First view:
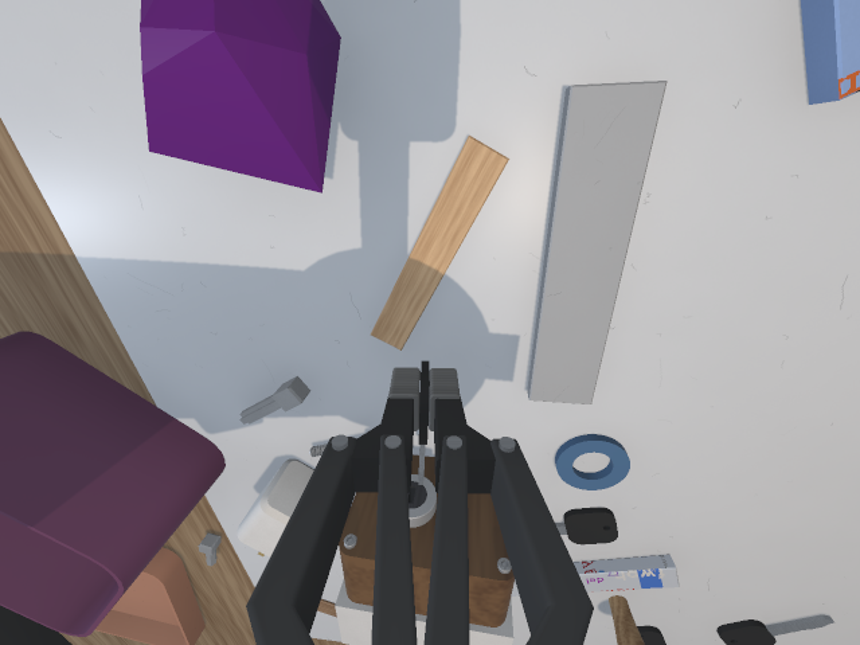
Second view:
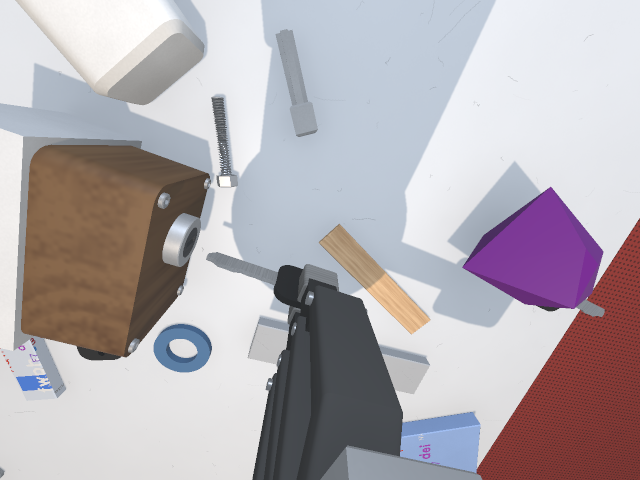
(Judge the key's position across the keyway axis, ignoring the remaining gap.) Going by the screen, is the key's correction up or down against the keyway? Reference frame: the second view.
The correction is up on the screen.

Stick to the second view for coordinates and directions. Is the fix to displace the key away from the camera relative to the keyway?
No

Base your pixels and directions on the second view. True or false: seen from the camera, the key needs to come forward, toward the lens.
True
